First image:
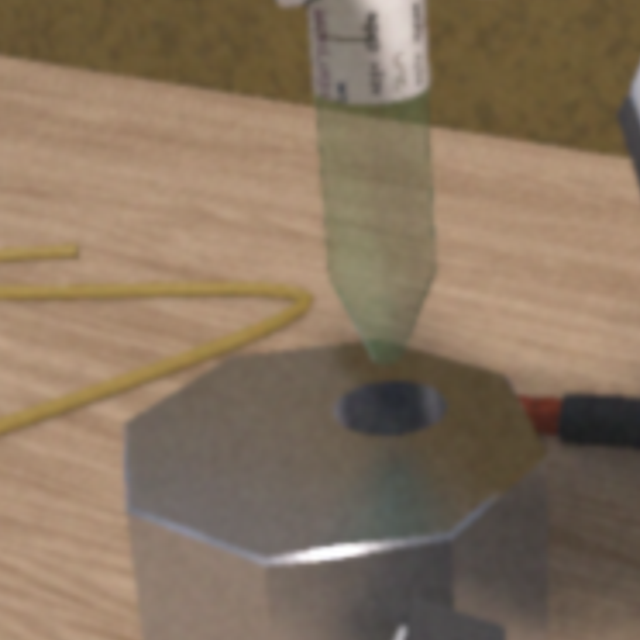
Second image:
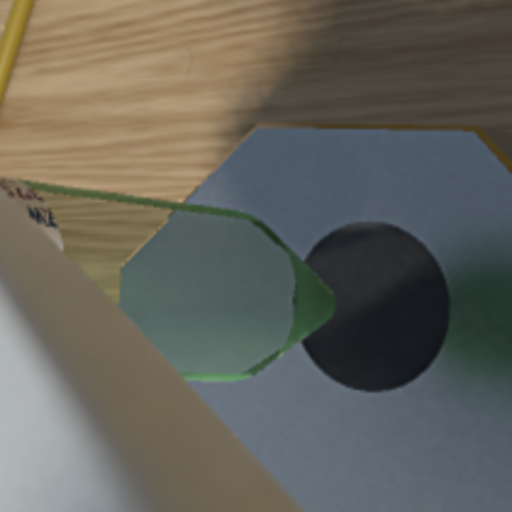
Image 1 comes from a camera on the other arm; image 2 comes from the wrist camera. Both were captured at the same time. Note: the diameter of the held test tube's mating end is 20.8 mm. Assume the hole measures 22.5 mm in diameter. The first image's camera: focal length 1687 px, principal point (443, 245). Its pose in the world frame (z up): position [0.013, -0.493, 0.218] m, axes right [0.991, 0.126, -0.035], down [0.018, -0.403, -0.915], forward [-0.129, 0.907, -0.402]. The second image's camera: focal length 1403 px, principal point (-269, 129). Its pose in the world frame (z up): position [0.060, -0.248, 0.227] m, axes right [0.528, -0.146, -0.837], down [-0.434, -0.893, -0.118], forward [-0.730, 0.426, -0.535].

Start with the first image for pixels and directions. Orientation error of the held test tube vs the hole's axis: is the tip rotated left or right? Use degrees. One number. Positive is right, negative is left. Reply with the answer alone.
0
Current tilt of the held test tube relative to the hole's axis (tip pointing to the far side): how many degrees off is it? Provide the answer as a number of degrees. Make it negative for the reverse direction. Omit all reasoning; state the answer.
0
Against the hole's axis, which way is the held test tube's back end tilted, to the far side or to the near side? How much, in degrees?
0°
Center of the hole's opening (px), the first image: (390, 407)
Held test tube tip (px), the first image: (387, 359)
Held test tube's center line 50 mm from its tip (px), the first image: (373, 116)
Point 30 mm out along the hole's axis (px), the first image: (382, 270)
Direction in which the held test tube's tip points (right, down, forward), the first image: [0.04, 0.92, 0.40]
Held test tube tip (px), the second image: (317, 303)
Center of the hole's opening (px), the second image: (367, 305)
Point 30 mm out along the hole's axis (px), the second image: (220, 293)
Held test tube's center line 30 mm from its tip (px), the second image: (158, 288)
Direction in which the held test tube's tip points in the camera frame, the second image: [0.84, 0.12, 0.53]
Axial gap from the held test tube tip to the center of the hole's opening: 11.0 mm
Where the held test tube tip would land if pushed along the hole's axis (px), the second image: (368, 307)
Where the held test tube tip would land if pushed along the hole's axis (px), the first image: (390, 408)
